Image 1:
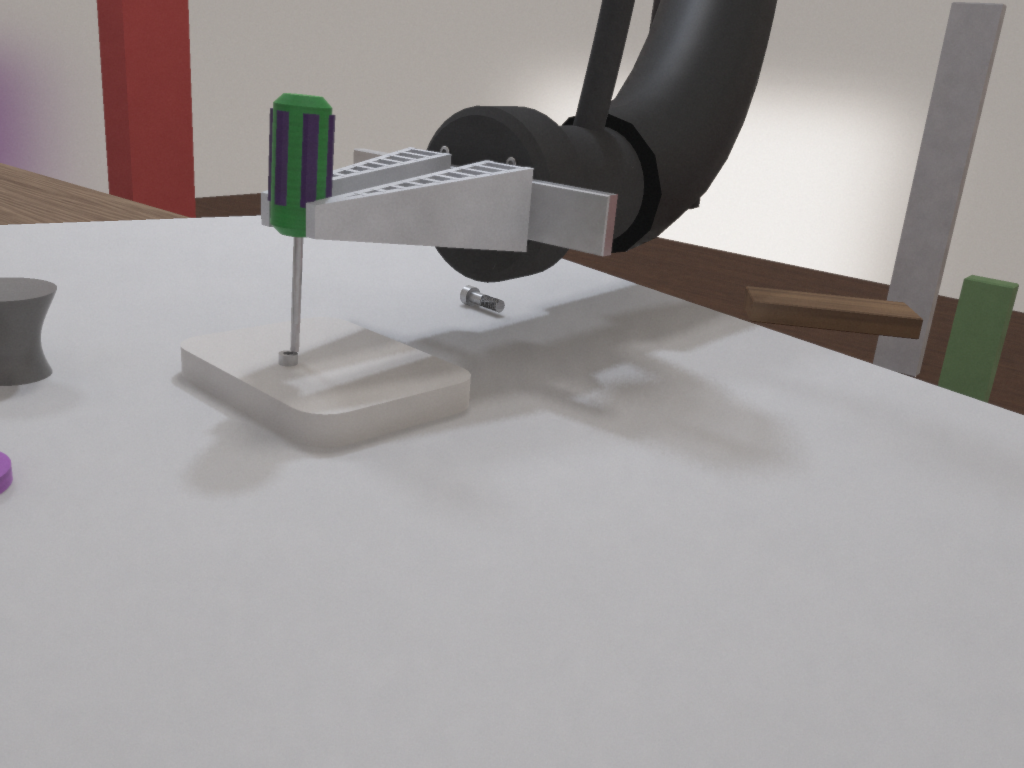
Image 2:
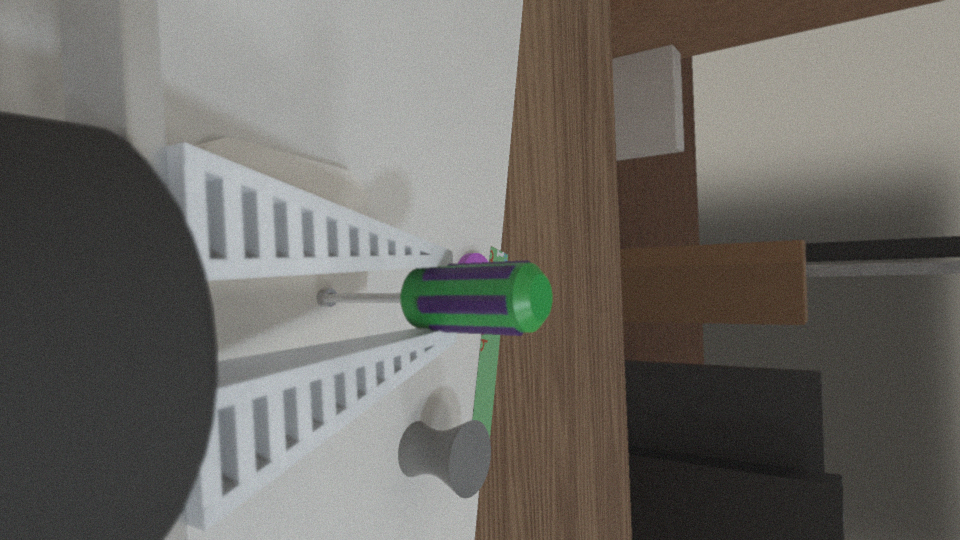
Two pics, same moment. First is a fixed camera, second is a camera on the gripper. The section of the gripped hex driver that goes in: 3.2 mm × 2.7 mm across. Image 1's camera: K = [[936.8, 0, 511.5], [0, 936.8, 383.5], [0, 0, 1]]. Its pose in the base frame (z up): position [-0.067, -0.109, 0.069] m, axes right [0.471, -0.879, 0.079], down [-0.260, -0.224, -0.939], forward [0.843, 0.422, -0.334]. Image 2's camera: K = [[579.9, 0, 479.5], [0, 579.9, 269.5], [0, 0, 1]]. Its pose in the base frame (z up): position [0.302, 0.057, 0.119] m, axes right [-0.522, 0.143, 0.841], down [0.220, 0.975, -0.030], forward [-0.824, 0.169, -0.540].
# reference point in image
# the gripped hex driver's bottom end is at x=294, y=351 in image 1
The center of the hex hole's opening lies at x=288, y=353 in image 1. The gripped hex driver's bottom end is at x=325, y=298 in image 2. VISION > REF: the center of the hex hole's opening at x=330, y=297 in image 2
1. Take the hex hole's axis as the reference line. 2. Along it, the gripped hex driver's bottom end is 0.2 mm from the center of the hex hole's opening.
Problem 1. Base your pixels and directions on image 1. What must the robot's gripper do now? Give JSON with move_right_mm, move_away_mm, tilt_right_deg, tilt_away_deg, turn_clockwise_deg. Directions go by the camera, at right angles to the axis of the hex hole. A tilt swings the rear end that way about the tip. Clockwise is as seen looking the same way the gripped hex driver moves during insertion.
{"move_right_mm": -2.1, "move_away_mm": -1.6, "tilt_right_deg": -2, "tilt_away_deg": -1, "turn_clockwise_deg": 6}

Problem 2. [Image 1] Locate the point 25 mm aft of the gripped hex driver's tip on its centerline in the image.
x=297, y=278

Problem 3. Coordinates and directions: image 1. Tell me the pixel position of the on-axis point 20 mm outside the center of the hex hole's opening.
x=288, y=295

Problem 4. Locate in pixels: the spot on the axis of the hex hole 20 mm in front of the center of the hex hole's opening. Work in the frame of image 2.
x=374, y=297

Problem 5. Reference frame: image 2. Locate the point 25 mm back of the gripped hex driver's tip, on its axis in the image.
x=378, y=297

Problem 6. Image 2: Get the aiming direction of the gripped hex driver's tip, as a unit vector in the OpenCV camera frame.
[-0.82, 0.03, 0.57]

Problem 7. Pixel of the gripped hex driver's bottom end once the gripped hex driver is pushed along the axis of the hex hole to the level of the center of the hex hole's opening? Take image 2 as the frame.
x=324, y=298

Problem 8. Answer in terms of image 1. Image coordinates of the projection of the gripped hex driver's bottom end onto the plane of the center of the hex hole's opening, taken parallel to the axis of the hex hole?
x=294, y=351
